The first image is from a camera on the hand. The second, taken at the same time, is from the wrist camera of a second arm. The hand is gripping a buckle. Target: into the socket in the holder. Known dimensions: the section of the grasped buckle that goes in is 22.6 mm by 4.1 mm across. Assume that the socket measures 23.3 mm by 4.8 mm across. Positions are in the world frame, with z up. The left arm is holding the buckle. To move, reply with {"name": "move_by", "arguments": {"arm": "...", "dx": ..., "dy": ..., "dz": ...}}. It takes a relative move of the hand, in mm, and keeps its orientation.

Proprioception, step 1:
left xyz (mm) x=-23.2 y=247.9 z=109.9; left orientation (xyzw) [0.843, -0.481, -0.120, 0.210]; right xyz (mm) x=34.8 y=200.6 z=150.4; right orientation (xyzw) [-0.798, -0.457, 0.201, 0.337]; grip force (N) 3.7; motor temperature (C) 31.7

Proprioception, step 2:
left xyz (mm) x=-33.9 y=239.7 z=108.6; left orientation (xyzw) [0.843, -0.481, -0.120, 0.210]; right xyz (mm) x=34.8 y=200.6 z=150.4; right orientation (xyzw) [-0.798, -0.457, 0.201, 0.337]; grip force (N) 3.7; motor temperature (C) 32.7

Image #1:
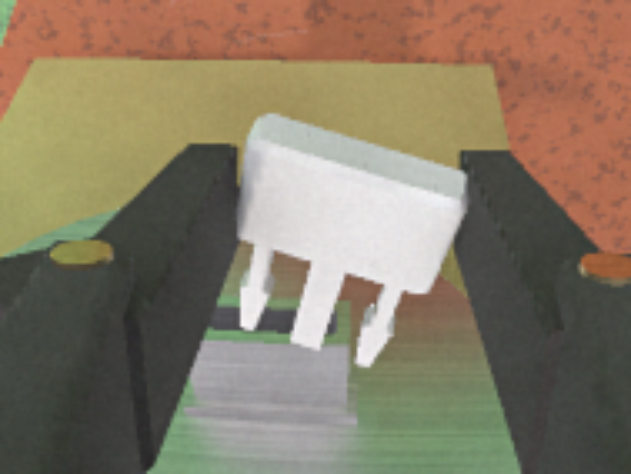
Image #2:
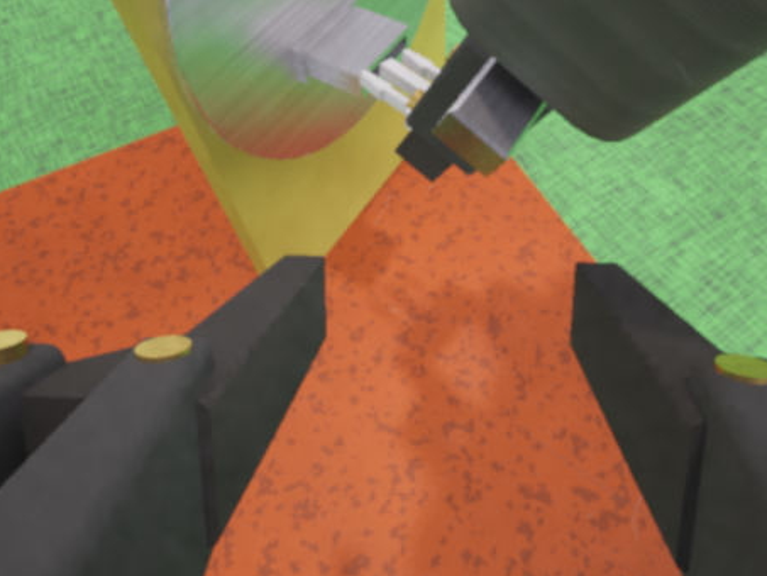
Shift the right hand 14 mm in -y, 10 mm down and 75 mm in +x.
{"name": "move_by", "arguments": {"arm": "right", "dx": 75.0, "dy": -14.0, "dz": -10.0}}
